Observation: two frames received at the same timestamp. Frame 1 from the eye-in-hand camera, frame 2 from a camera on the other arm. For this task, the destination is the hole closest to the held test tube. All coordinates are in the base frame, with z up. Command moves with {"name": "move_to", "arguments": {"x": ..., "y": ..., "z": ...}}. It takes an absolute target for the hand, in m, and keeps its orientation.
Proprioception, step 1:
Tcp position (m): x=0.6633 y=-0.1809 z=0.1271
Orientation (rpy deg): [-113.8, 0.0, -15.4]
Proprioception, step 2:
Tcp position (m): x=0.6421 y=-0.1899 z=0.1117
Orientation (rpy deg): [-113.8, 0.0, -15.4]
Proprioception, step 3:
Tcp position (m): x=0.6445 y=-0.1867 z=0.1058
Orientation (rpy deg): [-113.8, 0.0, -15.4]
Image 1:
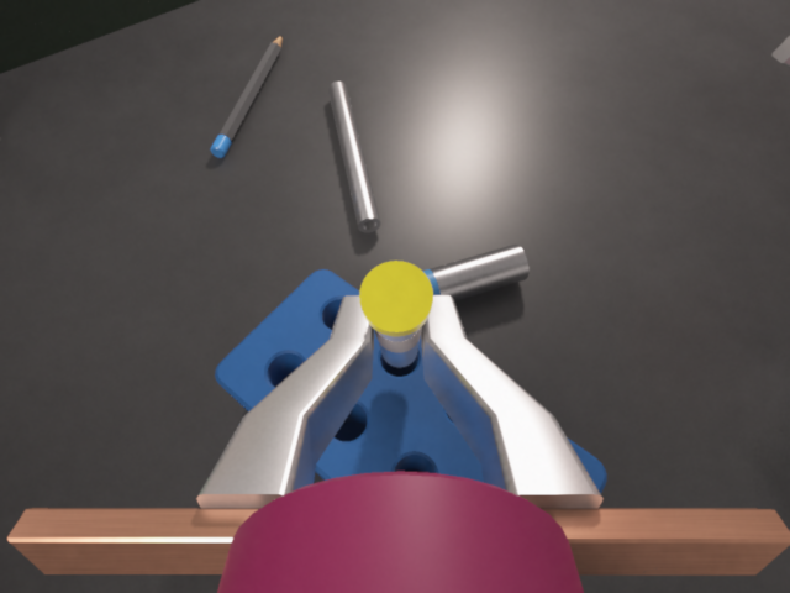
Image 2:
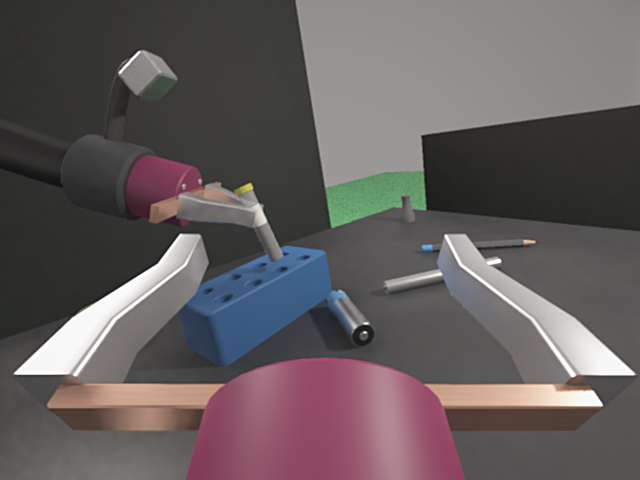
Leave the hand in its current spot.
{"name": "move_to", "arguments": {"x": 0.6445, "y": -0.1867, "z": 0.1058}}
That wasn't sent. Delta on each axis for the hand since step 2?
x=0.0024 y=0.0032 z=-0.0059
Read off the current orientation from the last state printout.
[-113.8, 0.0, -15.4]
